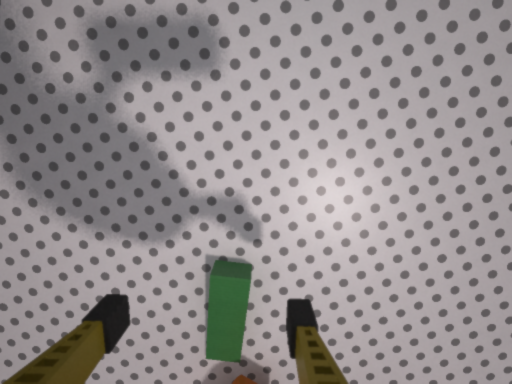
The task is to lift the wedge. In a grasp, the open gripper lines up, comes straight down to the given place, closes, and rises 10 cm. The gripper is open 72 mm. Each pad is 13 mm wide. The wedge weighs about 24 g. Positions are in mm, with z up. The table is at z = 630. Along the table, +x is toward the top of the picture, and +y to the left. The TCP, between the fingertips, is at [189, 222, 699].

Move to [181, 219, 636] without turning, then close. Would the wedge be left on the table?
No.

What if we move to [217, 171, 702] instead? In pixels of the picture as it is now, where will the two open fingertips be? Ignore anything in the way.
[238, 256] and [408, 260]

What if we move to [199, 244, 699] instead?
[79, 290] and [237, 294]

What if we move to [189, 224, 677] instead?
[144, 284] and [278, 287]

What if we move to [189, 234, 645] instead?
[150, 257] and [259, 260]

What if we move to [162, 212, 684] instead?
[166, 336] and [300, 340]

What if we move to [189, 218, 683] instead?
[152, 289] and [290, 293]

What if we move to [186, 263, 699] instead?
[42, 315] and [196, 319]
